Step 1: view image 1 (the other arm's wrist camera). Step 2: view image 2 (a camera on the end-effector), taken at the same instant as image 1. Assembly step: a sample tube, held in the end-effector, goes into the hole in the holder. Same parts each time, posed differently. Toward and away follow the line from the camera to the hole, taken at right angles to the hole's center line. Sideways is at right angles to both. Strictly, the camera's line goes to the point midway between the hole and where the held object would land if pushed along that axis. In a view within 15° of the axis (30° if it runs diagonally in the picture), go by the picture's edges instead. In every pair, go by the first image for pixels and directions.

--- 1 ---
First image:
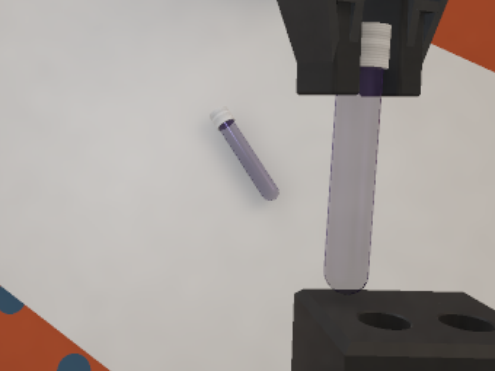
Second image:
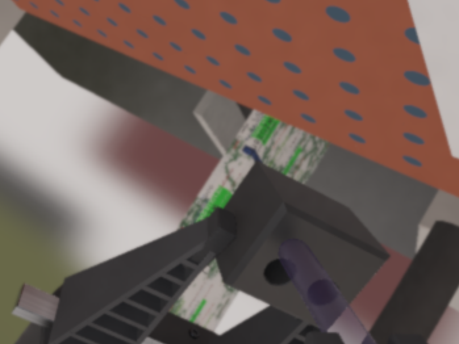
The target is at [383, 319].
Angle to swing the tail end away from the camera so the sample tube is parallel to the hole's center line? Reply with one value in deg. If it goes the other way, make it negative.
-2
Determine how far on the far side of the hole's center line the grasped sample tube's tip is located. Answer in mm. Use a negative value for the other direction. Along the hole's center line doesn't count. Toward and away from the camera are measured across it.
7
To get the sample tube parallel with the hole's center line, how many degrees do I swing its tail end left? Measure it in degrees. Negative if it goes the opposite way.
1
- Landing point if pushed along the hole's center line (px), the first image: [344, 302]

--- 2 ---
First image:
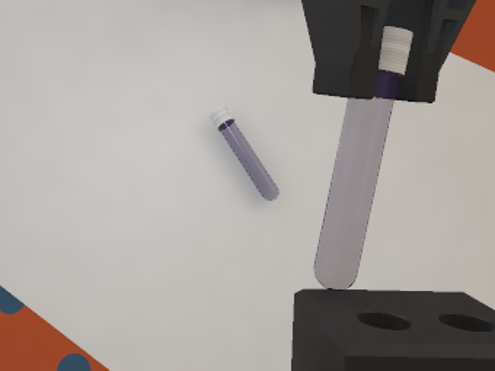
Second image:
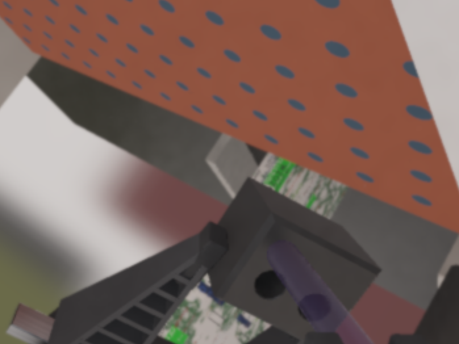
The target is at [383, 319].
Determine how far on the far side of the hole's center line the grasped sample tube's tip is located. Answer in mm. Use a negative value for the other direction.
9
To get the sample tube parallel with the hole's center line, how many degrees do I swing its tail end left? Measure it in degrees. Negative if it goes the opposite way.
8
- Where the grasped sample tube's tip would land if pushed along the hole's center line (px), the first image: [330, 298]

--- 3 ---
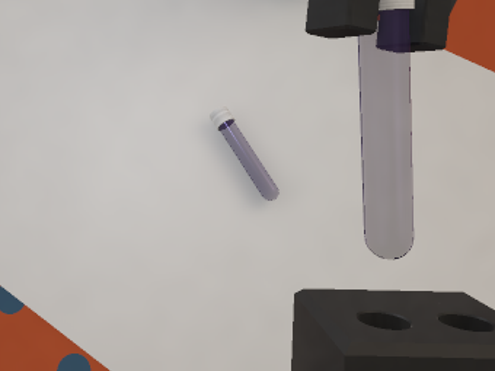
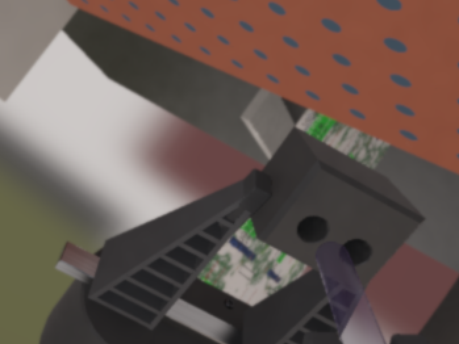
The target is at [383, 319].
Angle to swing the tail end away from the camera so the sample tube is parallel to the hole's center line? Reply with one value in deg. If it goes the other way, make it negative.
4
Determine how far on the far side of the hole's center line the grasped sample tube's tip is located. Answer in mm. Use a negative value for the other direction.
1
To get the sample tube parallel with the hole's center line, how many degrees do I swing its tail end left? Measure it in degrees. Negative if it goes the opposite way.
-4
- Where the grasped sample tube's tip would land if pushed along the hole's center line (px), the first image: [386, 317]

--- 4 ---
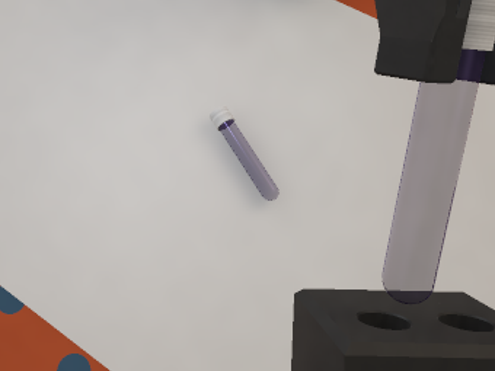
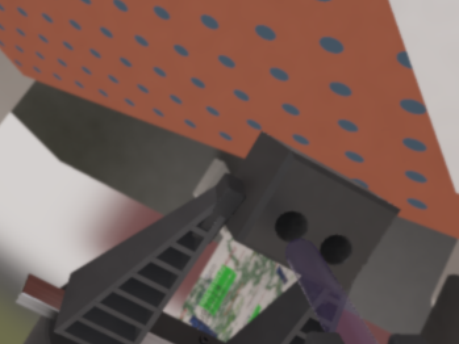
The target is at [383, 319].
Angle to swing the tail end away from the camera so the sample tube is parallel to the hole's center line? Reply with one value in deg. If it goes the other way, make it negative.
6
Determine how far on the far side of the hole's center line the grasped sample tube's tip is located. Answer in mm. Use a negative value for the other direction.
-2
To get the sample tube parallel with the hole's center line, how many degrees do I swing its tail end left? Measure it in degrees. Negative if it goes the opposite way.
7
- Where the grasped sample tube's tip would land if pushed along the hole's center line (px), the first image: [401, 326]

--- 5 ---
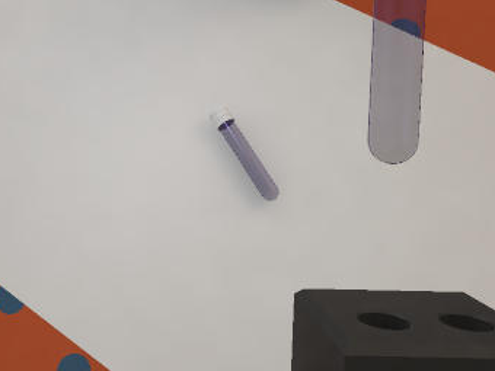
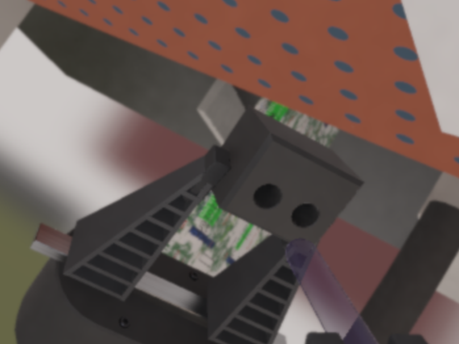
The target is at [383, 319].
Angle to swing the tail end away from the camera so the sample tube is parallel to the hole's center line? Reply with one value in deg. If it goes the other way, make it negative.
0
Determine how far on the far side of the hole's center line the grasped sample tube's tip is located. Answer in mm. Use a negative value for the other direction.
0
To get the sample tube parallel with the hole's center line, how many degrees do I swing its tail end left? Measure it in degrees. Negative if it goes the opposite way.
0
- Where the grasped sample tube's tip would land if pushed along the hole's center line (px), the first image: [383, 319]
